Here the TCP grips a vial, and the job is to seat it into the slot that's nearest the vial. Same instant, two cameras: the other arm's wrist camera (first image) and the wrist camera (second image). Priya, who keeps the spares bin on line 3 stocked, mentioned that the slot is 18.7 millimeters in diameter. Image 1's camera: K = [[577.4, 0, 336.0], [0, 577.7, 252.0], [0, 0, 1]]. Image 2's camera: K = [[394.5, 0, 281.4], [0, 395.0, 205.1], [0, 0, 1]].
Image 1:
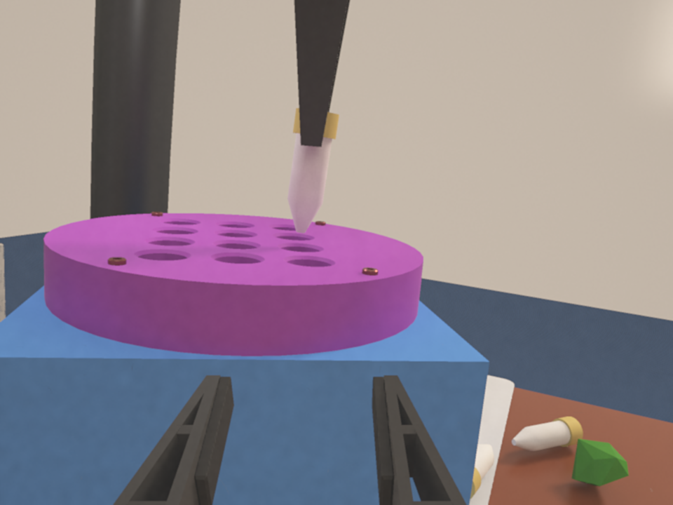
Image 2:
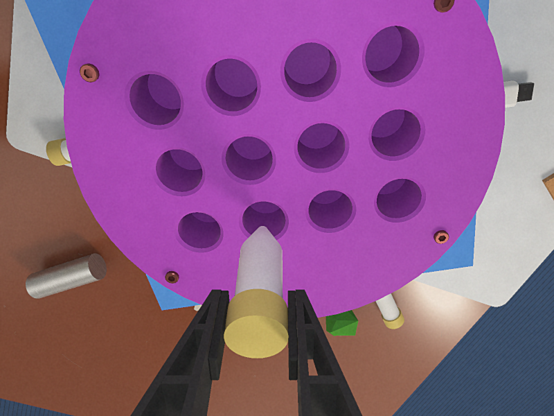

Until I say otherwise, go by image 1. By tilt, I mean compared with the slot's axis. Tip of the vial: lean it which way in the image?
Right
